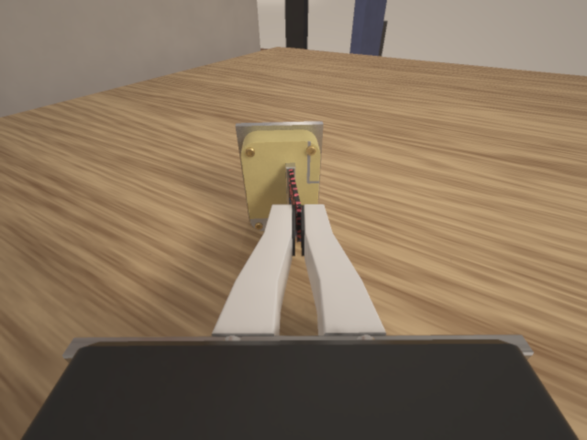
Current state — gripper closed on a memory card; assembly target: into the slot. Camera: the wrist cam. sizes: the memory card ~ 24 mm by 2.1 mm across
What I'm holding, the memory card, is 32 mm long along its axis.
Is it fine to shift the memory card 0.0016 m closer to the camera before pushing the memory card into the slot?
No. That move goes the wrong way. Swing the memory card's back end 4° left and 3° closer to the camera, pivoting on its leading end. Move the memory card 0.0016 m farther from the camera. Then slide it straight in.
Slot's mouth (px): (291, 188)
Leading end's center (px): (290, 187)
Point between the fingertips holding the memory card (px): (298, 218)
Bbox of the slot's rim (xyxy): [288, 169, 293, 206]
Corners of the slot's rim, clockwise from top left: (288, 169), (293, 169), (293, 205), (289, 206)
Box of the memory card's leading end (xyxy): [288, 168, 292, 203]
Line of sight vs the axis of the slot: 33°
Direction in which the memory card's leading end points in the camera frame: [-0.14, -0.67, 0.73]
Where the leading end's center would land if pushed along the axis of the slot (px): (290, 186)
